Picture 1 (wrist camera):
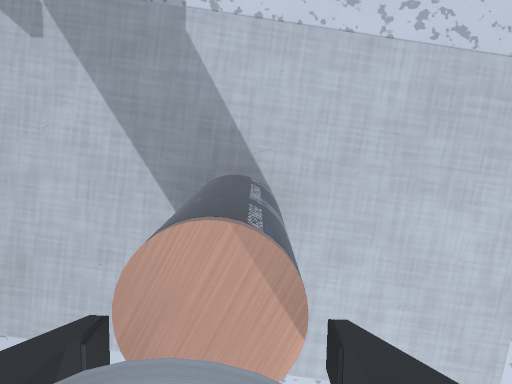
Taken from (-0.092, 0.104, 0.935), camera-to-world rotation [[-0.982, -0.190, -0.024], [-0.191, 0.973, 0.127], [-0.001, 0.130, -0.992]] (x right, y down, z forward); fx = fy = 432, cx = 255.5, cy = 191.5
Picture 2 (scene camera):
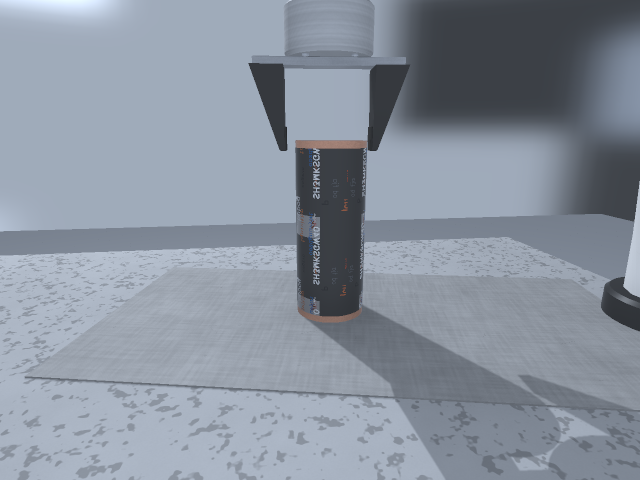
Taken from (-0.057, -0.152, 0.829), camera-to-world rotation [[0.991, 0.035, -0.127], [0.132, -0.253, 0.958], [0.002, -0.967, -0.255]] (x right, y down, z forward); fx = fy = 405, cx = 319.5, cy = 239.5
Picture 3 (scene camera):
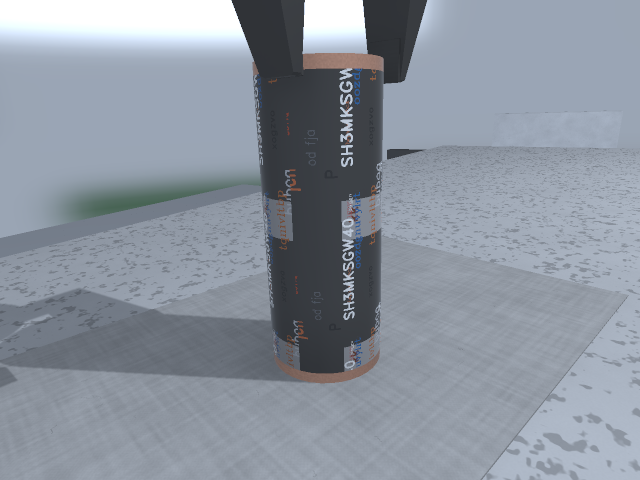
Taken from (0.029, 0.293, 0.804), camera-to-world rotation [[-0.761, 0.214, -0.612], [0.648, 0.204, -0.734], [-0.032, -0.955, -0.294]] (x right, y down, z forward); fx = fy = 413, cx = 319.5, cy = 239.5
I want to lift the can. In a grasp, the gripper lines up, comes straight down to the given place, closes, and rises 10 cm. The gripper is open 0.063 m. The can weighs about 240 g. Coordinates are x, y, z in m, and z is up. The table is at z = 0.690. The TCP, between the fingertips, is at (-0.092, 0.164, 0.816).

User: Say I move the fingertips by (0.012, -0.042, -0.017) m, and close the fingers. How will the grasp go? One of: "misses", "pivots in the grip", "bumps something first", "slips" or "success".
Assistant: slips

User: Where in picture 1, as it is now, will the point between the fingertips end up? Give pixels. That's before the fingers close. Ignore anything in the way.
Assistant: (210, 185)

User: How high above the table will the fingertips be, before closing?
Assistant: 0.109 m

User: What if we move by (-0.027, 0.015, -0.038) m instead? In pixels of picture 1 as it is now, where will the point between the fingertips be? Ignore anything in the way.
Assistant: (288, 343)

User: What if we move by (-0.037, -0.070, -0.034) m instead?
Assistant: (368, 129)

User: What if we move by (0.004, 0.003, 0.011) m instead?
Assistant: (197, 367)
